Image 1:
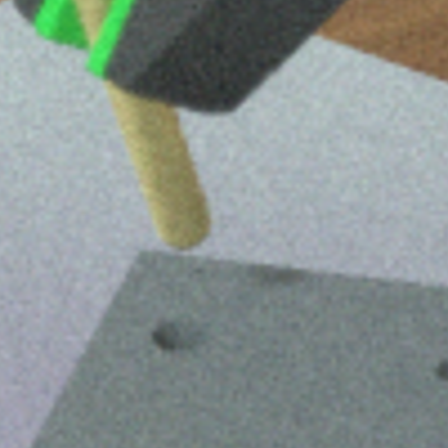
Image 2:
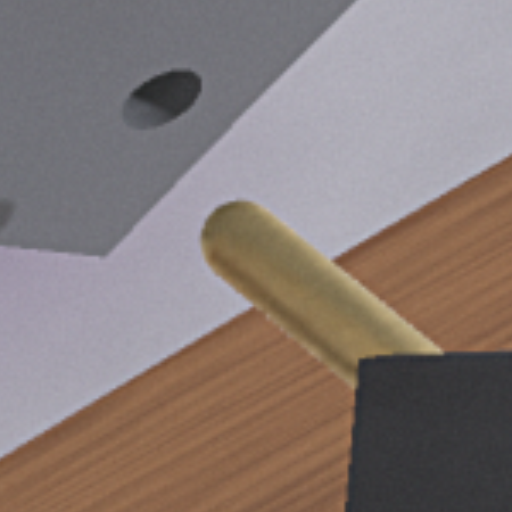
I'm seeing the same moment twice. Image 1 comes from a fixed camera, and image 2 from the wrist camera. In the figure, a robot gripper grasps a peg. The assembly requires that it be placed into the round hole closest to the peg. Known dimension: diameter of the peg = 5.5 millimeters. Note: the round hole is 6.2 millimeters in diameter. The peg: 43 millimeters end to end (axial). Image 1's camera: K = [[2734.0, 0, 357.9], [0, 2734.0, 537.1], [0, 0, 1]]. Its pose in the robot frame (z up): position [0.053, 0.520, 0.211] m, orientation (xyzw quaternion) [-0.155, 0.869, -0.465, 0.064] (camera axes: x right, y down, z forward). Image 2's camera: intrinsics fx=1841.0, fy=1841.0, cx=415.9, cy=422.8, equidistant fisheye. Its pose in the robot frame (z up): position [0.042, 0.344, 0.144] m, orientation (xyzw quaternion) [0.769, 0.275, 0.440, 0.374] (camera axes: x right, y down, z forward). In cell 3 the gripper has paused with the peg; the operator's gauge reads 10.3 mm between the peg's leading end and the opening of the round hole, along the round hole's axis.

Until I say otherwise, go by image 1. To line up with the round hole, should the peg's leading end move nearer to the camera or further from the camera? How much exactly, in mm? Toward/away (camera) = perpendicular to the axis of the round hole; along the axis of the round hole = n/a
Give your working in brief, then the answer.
Image 1: tip at (190, 242), round hole at (182, 336)
Image 2: tip at (212, 217), round hole at (161, 99)
Let g be the gap along the axis, d the offset away from image 1's camera, and s the offset to the right in image 1
s ≈ 0.8 mm
In image 1 it looks 9.2 mm out along the axis: 0.87 g + 0.5 d = 9.2
In image 2 it looks -0.8 mm across the axis (right is positive): -0.71 d - 0.71 s = -0.8
Solving: g = 10.4 mm, d = 0.3 mm
Final answer: nearer, 0.3 mm
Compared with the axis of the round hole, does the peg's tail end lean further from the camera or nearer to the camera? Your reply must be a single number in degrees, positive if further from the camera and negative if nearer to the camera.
-13
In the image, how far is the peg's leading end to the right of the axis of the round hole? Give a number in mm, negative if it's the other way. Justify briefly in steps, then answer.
Tip at (190, 242), round hole at (182, 336)
Gap along the axis ≈ 10.3 mm
Pushed straight in, it lands at (190, 334)
Its miss has a component of 8.1 px to the right
Scale that way ≈ 10.11 px/mm
Offset = 8.1 / 10.11 = 0.8 mm
Final answer: 0.8
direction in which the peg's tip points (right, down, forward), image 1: [0.21, 0.66, 0.72]
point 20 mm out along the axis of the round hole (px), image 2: (288, 327)
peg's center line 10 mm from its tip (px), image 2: (319, 305)
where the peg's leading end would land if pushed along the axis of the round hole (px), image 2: (150, 104)
